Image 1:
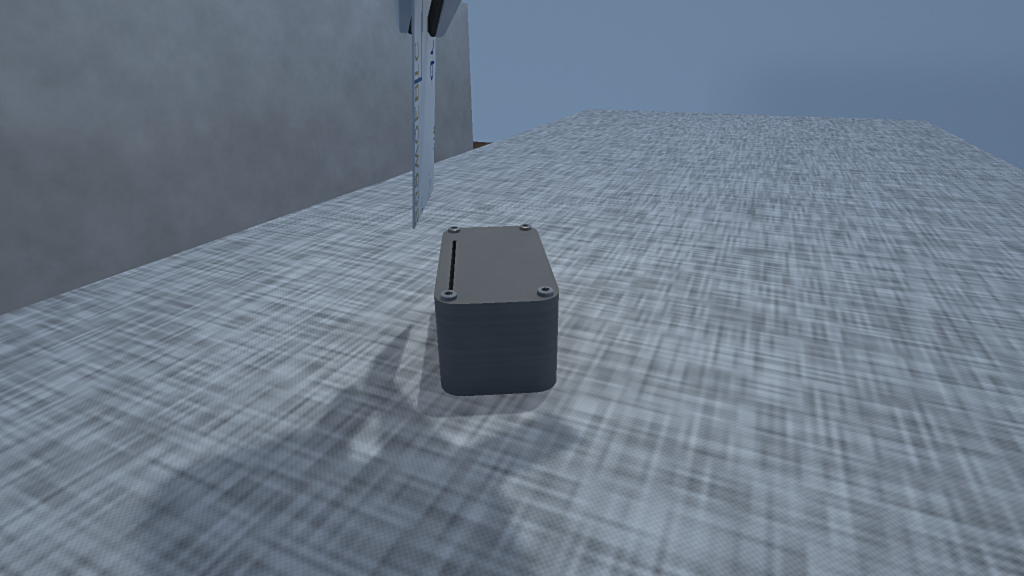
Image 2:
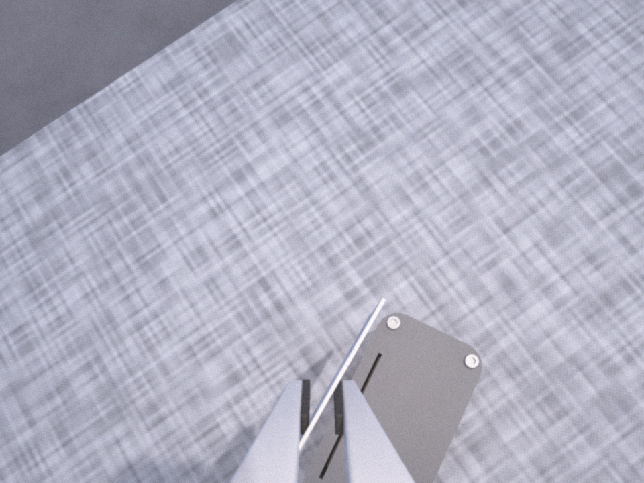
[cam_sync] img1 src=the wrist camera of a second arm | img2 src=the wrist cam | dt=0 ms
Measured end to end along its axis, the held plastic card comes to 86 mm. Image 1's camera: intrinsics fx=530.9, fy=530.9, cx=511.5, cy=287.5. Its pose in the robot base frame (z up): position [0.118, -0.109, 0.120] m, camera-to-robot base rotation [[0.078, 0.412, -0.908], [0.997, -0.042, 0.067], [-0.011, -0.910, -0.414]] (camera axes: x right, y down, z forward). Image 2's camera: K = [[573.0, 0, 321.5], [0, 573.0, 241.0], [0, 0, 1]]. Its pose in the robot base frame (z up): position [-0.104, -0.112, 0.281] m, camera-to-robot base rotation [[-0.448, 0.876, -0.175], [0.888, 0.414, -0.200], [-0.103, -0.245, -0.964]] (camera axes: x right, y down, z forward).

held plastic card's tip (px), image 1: [424, 207]
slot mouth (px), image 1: [452, 262]
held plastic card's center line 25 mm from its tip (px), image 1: [424, 145]
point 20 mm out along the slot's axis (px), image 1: [450, 215]
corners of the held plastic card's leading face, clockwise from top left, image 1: [431, 190], [433, 190], [415, 227], [413, 227]
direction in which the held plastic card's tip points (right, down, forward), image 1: [-0.08, 0.90, 0.43]
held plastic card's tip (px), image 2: [333, 379]
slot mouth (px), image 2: [350, 414]
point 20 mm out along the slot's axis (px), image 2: [348, 417]
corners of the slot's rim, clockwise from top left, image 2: [377, 354], [381, 355], [322, 477], [319, 475]
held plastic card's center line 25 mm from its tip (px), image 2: [331, 383]
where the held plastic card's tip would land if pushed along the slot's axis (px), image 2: [337, 380]
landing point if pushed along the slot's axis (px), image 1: [428, 255]
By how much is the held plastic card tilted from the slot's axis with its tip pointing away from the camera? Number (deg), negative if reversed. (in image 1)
2
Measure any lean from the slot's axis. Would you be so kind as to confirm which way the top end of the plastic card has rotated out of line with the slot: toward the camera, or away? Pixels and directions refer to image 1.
Toward
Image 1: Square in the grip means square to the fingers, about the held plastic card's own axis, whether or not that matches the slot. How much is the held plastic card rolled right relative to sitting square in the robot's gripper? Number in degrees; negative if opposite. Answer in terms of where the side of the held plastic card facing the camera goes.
-31
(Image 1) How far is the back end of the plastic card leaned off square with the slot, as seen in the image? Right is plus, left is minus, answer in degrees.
5°
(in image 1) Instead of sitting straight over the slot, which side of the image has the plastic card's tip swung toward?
Left
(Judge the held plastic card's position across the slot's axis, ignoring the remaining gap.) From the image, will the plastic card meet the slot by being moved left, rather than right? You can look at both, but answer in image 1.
No
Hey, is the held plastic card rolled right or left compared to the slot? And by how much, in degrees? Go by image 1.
4° left
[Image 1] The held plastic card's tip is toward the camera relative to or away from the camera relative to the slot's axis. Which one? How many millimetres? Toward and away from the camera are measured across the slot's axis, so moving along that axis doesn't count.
10.4 mm away
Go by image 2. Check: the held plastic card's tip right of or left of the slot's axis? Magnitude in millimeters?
5.3 mm left
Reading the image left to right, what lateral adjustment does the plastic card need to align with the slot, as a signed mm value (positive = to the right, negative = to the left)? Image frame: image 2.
+5.3 mm
